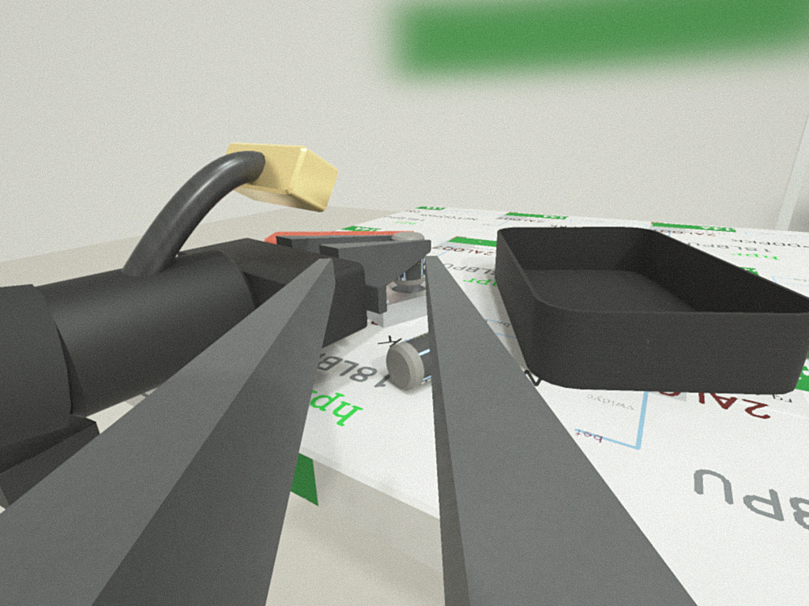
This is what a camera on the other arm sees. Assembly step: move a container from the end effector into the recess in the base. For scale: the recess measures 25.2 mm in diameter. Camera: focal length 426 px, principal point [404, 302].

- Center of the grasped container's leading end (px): [408, 282]
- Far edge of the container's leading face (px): [408, 278]
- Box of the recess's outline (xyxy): [392, 281, 425, 292]
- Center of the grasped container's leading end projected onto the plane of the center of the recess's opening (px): [408, 287]

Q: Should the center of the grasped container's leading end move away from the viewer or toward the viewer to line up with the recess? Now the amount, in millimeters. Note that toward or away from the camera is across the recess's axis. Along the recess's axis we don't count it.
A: Hard to tell from this view: probably between 1 mm toward and 9 mm away. I'd look again from closer, or from another side.
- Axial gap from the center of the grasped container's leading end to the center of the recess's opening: 4 mm
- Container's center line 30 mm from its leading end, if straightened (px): [408, 243]
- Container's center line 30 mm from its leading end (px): [408, 243]
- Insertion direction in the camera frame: [0.02, 0.93, 0.36]
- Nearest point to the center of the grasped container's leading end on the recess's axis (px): [408, 281]
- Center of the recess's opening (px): [408, 286]
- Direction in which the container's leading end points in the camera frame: [0.02, 0.93, 0.36]
